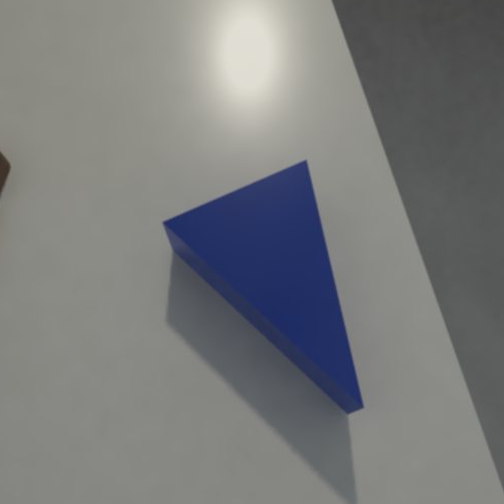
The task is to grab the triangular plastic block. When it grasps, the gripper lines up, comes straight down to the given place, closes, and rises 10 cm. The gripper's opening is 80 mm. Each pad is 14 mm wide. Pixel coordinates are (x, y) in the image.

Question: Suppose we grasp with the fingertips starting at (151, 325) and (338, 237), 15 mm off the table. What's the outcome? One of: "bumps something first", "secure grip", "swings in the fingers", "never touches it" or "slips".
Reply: secure grip
